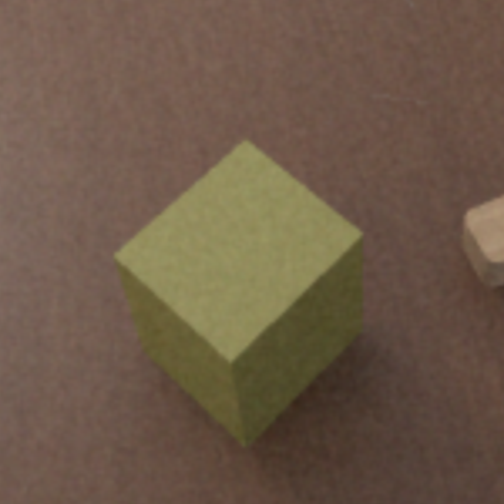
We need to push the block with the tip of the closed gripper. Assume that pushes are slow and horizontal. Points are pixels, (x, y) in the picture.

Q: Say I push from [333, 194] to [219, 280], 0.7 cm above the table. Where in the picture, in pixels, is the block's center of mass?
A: [246, 295]

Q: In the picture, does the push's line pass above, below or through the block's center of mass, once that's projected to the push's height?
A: Above it

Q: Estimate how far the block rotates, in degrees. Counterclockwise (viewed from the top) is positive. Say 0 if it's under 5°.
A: 35
